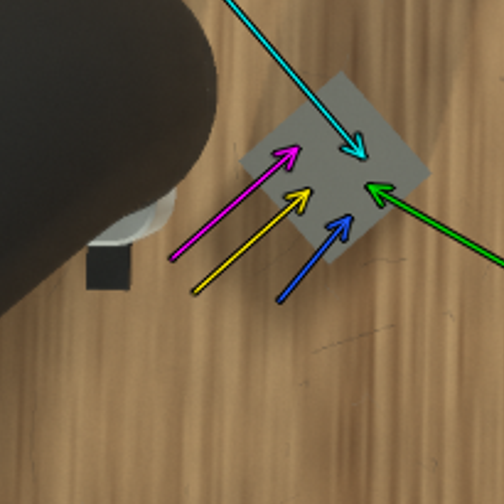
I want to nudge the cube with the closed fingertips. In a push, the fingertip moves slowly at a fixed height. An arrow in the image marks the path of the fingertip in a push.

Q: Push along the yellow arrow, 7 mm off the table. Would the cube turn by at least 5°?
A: No.
